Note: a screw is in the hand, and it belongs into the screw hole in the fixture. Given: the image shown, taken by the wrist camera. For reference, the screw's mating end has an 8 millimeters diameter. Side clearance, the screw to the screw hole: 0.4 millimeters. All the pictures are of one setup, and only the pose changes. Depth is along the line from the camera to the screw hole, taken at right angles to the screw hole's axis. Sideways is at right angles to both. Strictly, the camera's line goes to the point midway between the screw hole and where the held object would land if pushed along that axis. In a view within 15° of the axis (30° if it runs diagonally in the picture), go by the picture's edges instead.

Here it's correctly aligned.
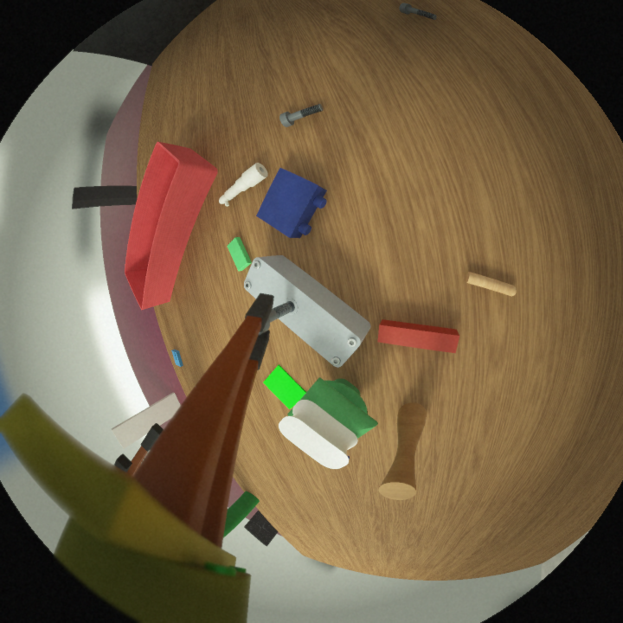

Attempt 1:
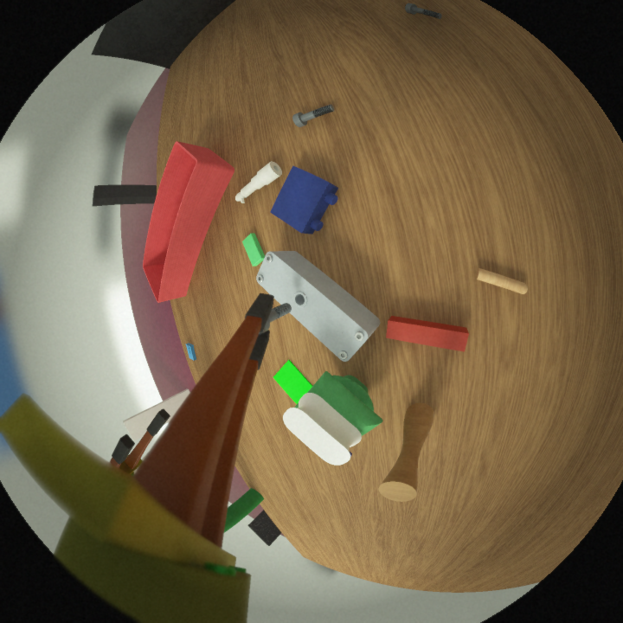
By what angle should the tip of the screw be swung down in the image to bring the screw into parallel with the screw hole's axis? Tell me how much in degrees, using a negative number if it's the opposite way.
3
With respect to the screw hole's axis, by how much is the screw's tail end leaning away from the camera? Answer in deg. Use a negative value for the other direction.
-4
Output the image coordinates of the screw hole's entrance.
[299, 299]

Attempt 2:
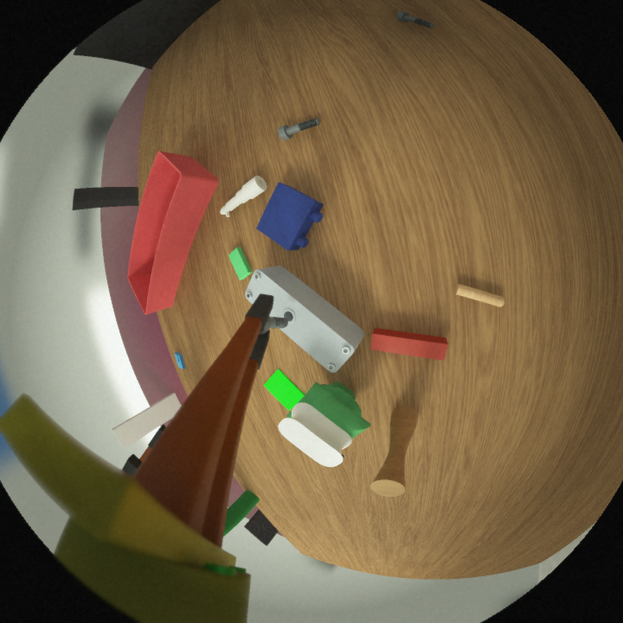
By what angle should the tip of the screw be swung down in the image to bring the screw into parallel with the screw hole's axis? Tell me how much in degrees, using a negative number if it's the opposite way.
-14
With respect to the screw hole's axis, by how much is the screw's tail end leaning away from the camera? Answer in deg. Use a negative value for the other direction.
-14
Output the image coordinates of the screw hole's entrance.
[288, 316]

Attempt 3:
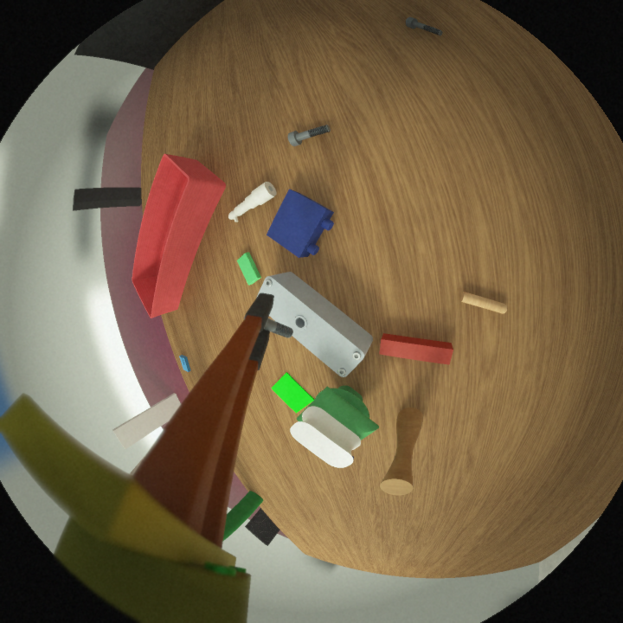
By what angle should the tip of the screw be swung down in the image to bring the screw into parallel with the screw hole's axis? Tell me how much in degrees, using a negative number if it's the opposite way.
-32
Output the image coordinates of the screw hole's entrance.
[300, 322]

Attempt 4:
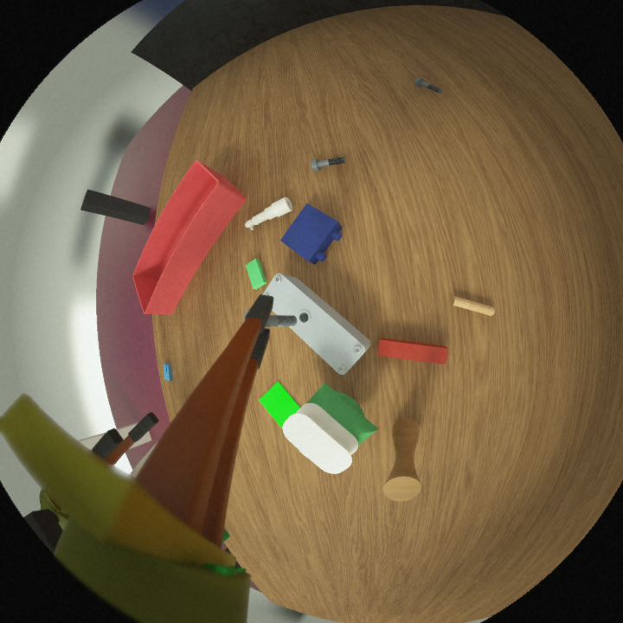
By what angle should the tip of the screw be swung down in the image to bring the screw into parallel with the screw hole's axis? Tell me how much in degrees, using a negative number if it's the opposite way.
-3
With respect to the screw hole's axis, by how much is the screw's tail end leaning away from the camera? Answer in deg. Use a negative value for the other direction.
16
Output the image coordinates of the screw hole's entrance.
[303, 317]

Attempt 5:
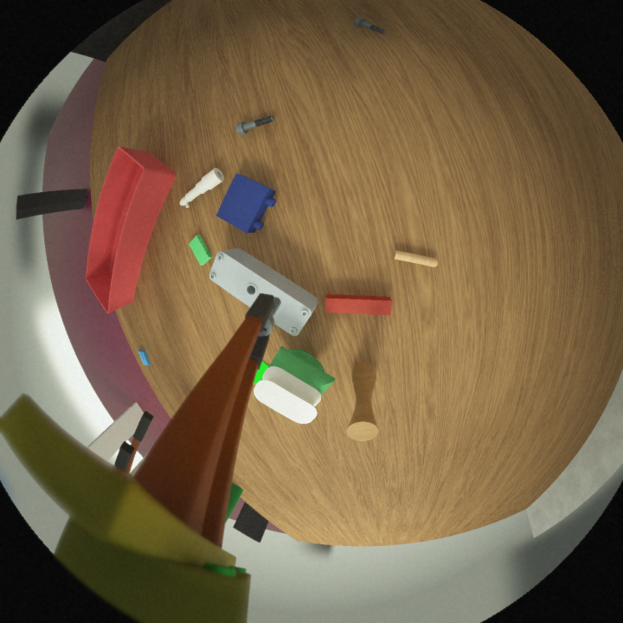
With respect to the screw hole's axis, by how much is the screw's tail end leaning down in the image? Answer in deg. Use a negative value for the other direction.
5
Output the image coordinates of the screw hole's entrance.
[251, 290]

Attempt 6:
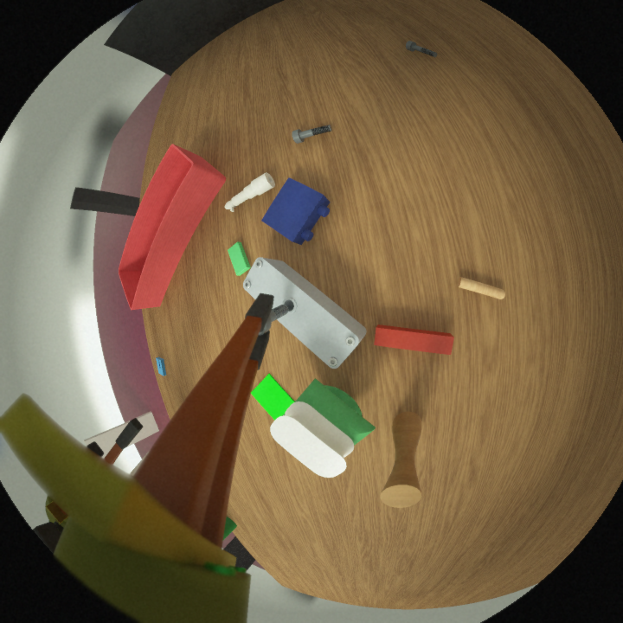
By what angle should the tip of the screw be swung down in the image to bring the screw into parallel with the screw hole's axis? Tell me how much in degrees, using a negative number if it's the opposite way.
8
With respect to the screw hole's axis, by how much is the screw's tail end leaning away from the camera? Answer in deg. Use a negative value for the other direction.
-1
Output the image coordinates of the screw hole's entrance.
[288, 305]

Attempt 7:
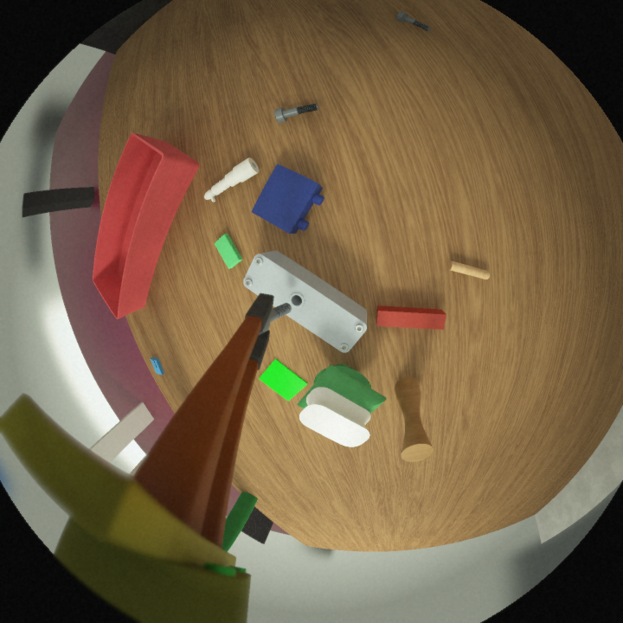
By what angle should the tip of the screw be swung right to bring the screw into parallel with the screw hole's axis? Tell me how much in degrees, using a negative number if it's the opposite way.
-13
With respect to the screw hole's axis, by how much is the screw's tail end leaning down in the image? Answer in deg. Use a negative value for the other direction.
-3
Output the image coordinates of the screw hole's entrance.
[296, 300]
